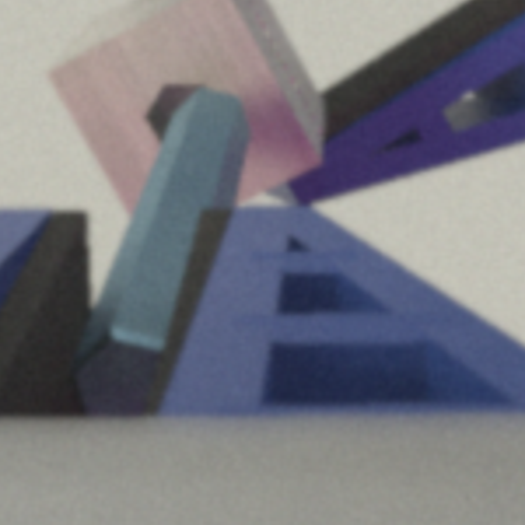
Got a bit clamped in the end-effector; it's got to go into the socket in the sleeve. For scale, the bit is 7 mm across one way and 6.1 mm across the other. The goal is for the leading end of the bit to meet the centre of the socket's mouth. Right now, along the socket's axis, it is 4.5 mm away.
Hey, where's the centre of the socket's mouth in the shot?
(184,118)

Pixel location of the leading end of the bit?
(212,122)

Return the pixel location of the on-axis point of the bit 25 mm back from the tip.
(188,202)

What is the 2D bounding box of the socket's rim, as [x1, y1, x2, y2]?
[146, 83, 222, 152]

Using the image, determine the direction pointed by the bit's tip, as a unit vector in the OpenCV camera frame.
[-0.01, -0.22, 0.97]

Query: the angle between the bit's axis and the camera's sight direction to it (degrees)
14.4

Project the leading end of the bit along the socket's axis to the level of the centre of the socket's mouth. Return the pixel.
(216,111)

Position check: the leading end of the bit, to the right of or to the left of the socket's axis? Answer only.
right

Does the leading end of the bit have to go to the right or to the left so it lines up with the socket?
left

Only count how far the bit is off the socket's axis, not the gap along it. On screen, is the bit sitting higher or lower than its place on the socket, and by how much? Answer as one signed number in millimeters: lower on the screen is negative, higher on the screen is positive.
+0.6 mm

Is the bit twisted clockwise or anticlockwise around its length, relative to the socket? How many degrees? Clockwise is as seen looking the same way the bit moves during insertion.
12.9° clockwise

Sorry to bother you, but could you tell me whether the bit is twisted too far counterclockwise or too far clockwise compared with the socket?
Clockwise
